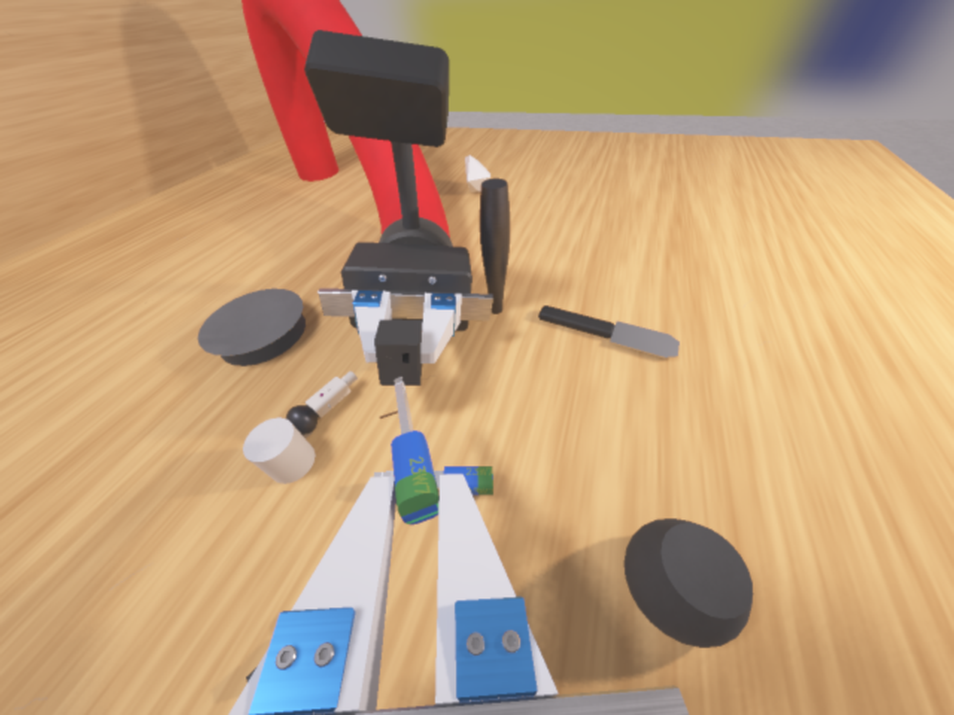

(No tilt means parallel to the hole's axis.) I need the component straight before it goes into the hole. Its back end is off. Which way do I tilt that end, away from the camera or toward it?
Away from the camera.
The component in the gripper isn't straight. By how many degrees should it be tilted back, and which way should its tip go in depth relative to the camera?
11°, tip toward the camera
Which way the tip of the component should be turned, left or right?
It should be turned to the right.
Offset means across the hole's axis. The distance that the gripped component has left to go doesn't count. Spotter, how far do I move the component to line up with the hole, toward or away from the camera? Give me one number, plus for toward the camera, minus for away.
-4.4 mm
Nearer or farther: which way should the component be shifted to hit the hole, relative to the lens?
Farther
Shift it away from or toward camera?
Away
